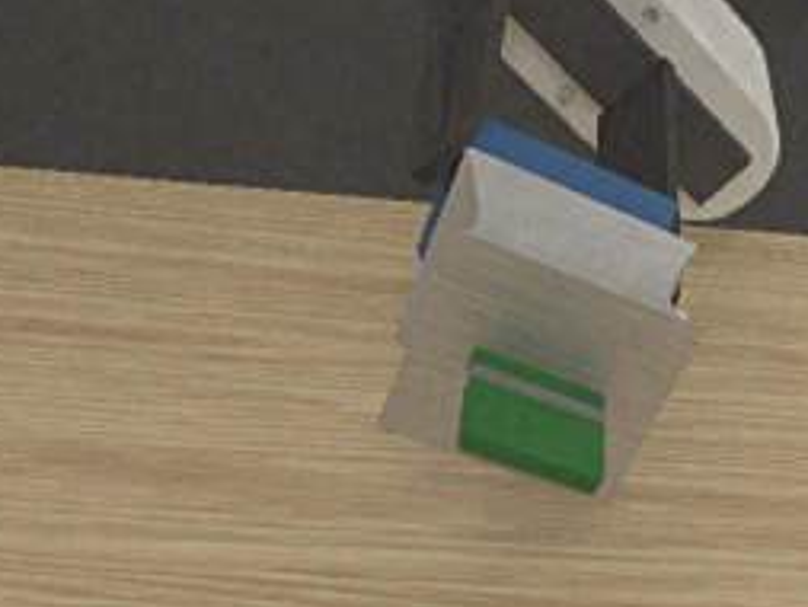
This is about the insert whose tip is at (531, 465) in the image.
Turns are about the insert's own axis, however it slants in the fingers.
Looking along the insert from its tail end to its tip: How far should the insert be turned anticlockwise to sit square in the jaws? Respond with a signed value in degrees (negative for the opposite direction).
21.8
